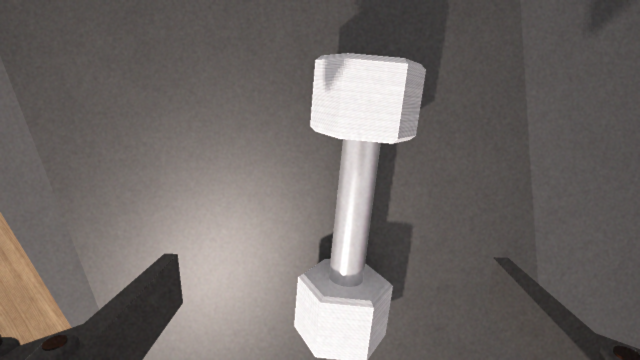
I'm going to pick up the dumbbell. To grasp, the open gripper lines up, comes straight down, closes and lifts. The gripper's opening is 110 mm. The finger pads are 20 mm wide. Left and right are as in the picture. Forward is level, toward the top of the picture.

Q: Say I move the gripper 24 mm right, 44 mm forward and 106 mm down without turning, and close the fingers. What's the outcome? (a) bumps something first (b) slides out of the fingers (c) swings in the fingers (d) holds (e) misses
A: b

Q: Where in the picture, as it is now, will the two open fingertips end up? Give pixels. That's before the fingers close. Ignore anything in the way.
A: [283, 128] and [463, 128]
